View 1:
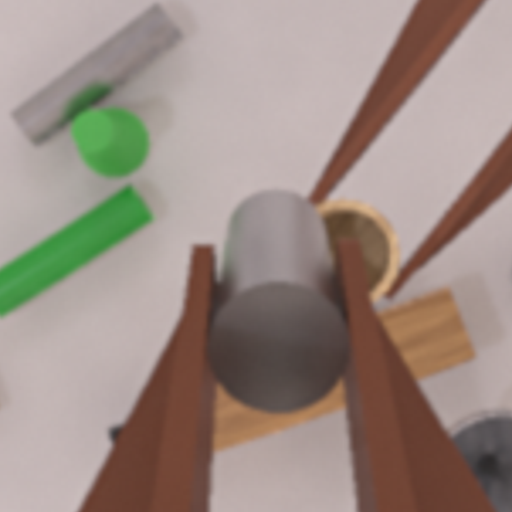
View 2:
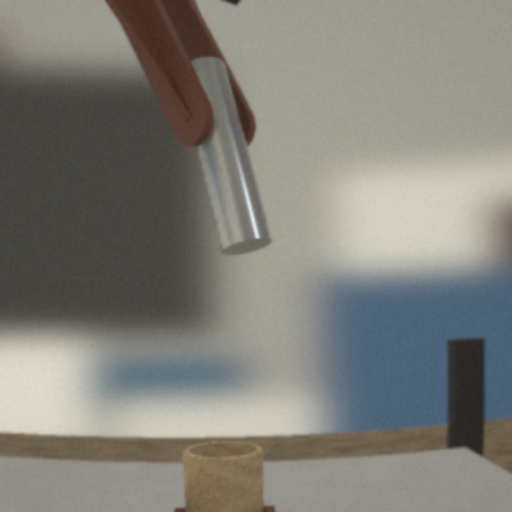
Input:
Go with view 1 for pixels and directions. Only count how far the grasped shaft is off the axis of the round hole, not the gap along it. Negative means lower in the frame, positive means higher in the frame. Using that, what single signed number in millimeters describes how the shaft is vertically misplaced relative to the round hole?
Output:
+3 mm
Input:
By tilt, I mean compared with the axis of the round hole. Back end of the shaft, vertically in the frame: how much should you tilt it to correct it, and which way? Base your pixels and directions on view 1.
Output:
13°, up
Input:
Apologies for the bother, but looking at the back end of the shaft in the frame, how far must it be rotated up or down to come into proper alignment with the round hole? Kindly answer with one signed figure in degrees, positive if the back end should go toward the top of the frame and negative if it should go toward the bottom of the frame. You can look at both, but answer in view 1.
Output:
+13°
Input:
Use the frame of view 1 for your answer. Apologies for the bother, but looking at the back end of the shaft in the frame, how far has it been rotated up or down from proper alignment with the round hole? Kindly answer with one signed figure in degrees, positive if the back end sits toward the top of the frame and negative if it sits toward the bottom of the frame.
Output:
-13°
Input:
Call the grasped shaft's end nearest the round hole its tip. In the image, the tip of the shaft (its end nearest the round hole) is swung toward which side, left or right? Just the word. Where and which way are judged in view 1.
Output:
left
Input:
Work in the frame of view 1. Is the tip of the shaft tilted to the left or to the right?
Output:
The tip is tilted to the left.
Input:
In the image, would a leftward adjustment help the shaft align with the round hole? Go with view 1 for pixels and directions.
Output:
No
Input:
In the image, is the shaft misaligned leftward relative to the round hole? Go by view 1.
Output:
Yes
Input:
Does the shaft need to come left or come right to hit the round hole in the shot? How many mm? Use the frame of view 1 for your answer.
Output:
Right, 9 mm
